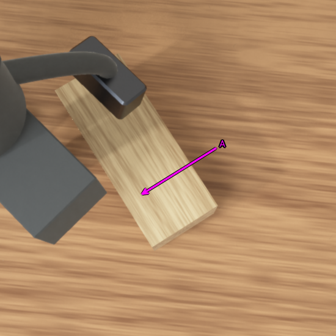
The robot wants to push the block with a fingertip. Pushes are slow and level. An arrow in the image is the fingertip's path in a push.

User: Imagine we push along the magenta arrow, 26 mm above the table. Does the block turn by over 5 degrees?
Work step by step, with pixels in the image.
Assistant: The push goes from [215, 148] to [142, 193].
In the image, it goes mostly left.
The center of mass is at [136, 153].
The push's line passes below the center of mass.
Pushing left, below the center of mass, turns it clockwise.
Answer: Yes
